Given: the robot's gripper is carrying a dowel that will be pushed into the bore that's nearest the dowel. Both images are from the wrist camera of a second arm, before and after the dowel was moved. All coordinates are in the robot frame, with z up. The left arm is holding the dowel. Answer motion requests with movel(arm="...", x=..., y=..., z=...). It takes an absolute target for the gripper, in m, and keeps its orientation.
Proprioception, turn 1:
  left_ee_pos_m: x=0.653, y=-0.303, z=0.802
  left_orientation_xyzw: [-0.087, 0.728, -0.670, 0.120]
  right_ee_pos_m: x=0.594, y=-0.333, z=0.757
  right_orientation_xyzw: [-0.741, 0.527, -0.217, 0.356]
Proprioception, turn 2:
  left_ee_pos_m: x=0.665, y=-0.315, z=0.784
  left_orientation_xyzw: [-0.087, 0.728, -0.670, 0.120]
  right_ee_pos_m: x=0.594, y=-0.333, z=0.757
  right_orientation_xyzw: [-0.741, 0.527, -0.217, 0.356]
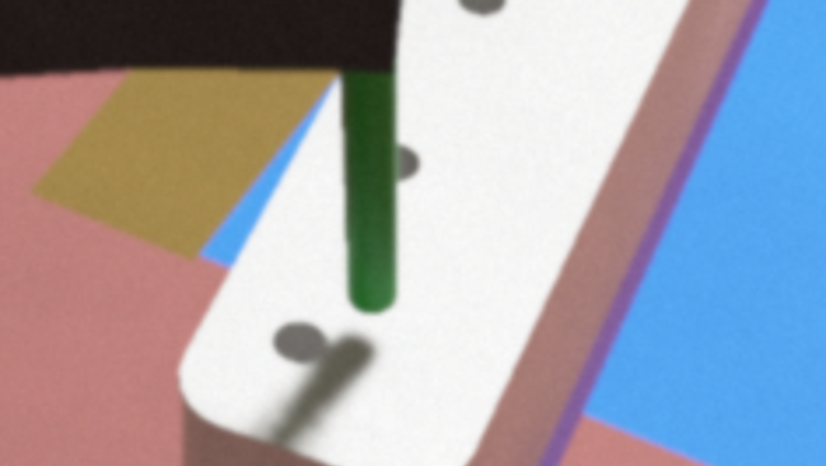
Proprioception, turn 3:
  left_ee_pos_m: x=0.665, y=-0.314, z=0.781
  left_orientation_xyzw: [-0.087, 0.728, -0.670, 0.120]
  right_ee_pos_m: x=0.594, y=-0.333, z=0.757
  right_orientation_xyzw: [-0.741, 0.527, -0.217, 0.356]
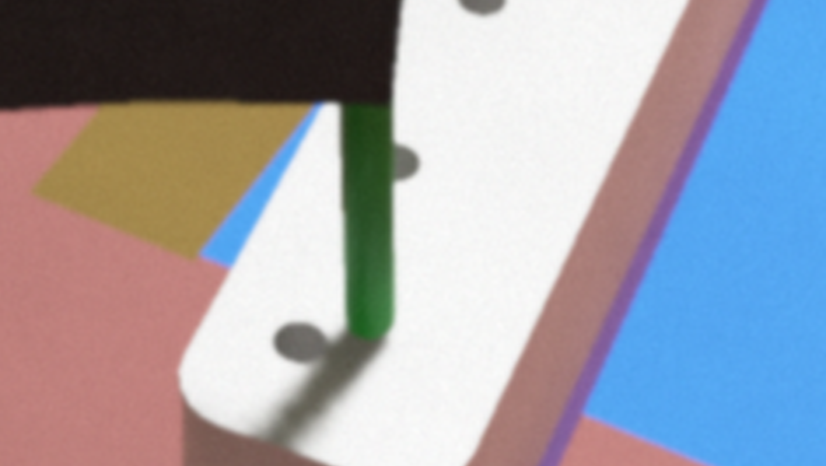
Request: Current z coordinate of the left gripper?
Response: 0.781
